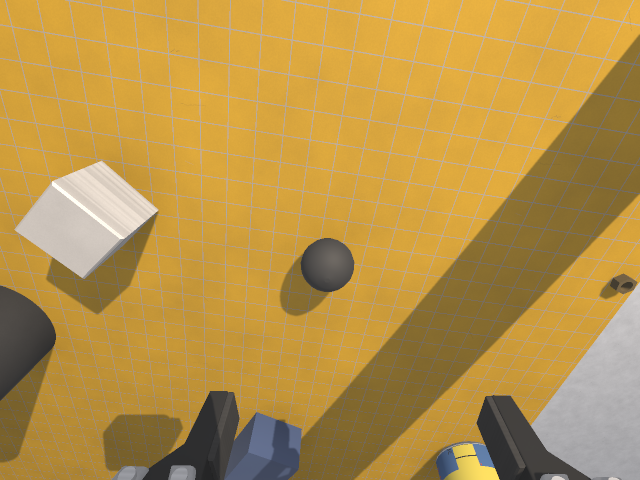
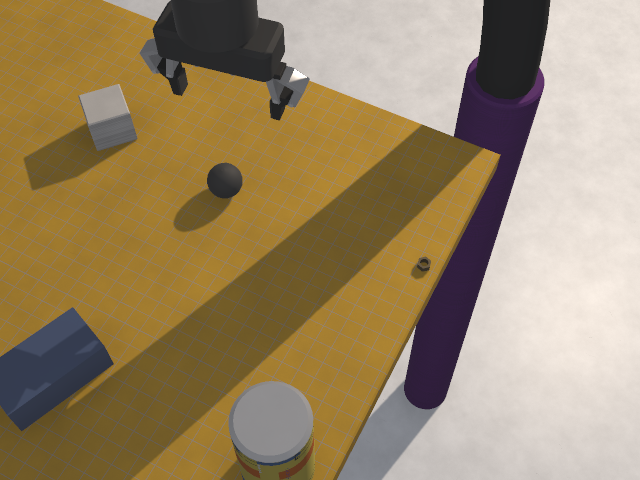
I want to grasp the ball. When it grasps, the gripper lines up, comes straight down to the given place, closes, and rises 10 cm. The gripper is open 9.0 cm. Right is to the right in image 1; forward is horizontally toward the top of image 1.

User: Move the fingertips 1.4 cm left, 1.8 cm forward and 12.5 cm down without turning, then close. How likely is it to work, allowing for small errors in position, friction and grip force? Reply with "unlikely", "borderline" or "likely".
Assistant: unlikely

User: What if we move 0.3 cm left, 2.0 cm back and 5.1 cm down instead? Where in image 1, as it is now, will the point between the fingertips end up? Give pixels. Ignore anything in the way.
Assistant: (342, 343)

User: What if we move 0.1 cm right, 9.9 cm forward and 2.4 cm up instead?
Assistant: (404, 153)

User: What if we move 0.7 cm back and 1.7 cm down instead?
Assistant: (353, 379)

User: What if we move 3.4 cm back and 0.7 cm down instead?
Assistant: (352, 442)
